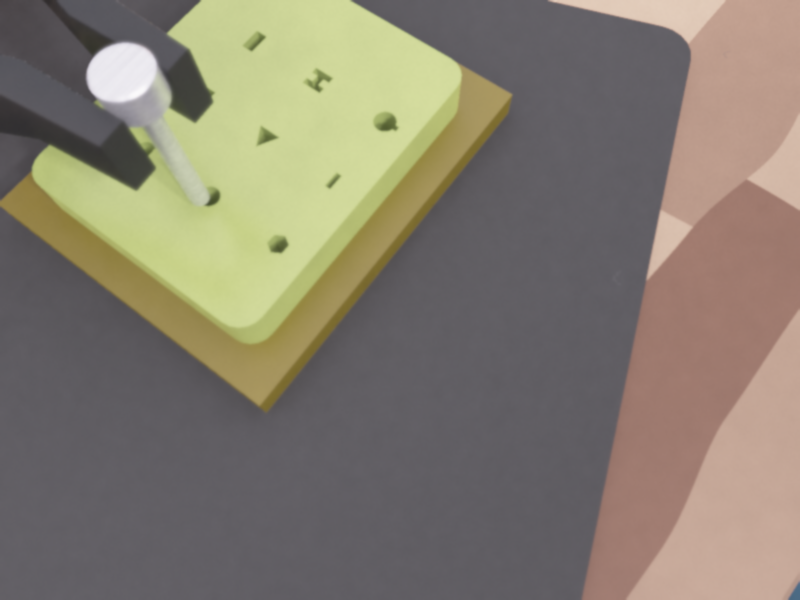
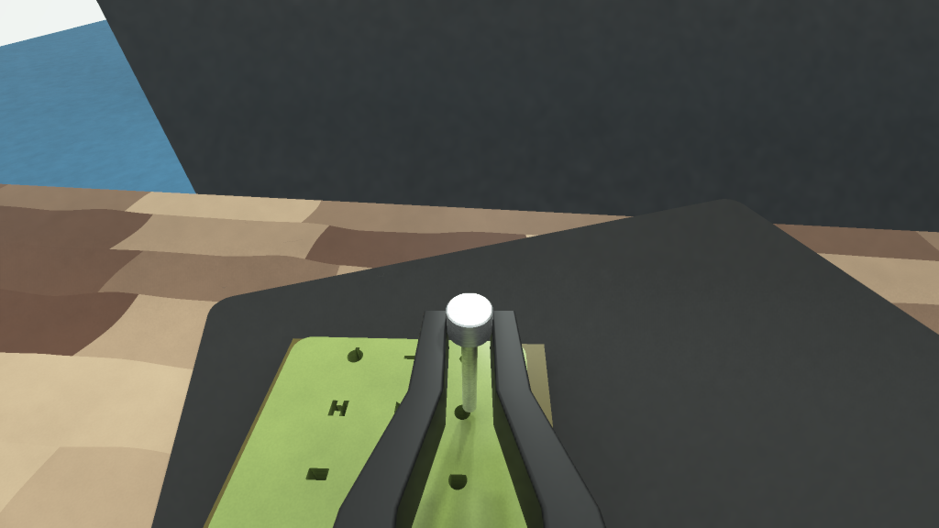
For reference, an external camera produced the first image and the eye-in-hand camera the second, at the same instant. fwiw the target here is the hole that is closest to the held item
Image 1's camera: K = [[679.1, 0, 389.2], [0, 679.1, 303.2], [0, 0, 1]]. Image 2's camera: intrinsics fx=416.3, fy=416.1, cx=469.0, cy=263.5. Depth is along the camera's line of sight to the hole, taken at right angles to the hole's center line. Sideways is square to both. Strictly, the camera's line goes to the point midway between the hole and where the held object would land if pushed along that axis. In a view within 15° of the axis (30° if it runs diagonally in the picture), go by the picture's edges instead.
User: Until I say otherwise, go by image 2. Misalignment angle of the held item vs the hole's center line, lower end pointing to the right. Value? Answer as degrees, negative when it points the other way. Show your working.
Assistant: Lower end at (469, 405)
50 mm back along its center line: (469, 318)
If it were straight, that would be at (465, 318)
The difference has a component of 4.1 px to the right
At about 3.24 px/mm, that's 4.1 / 3.24 = 1.3 mm
Its back end leans asin(1.3 / 50) = 1° that way, so its lower end points to the left
Answer: -1
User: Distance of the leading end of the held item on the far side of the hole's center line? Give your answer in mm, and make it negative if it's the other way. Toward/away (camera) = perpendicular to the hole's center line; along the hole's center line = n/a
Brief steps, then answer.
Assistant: Image 2: lower end at (469, 405), hole at (462, 412)
Image 1: lower end at (199, 197), hole at (209, 196)
Let g be the gap along the axis, d the offset away from image 2's camera, and s the offset to the right in image 2
s ≈ 2.9 mm
In image 2 it looks 2.0 mm out along the axis: 0.5 g + 0.86 d - 0.01 s = 2.0
In image 1 it looks 0.9 mm out along the axis: 0.55 g - 0.73 d - 0.42 s = 0.9
Solving: g = 3.9 mm, d = 0.1 mm
Answer: 0.1
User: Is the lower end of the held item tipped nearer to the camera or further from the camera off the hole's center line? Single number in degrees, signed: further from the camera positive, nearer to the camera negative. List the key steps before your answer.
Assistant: If it were straight, the held item would be seen about 31° from end-on
It's seen about 31° from end-on
Its back end leans 31 - 31 = 0°
Answer: 0
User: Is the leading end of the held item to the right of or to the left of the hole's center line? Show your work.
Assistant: Lower end at (469, 405), hole at (462, 412)
Gap along the axis ≈ 4.0 mm
Pushed straight in, it lands at (469, 411)
Its miss has a component of 7.3 px to the right
Scale that way ≈ 2.55 px/mm
Offset = 7.3 / 2.55 = 2.9 mm
Answer: right
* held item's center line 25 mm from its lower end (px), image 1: (169, 148)
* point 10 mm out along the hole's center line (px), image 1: (199, 178)
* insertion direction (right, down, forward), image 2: [0.03, 0.76, 0.65]
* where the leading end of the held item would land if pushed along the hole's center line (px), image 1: (203, 204)
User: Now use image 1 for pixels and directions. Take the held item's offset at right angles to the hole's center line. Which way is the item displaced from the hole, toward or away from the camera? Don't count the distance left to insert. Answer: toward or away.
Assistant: toward
